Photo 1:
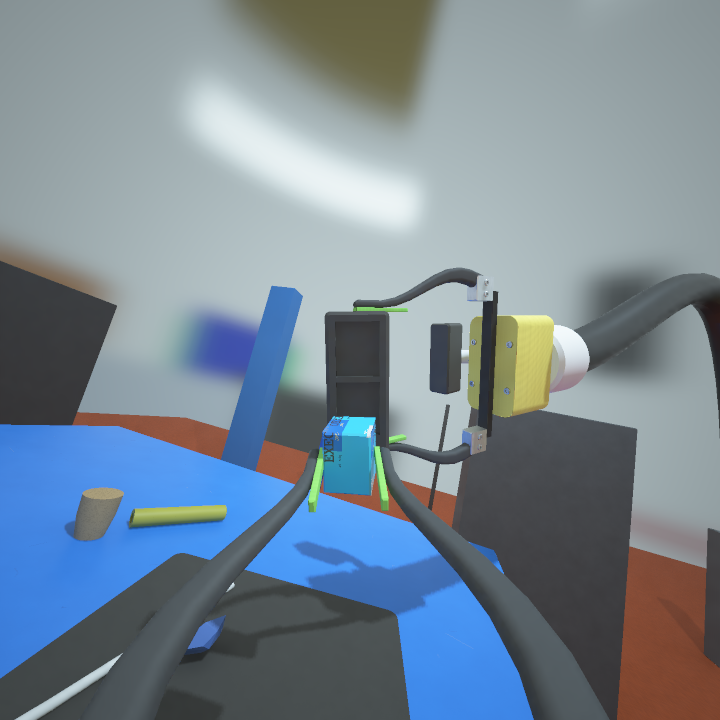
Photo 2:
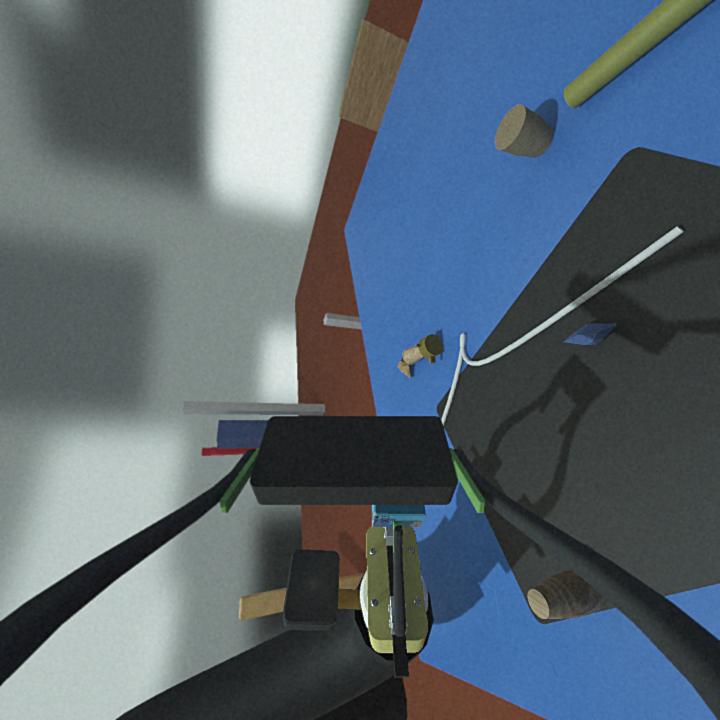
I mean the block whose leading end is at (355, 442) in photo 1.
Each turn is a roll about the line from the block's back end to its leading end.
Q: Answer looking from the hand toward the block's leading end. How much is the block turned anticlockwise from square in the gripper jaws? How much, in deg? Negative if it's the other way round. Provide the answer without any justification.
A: 0.0
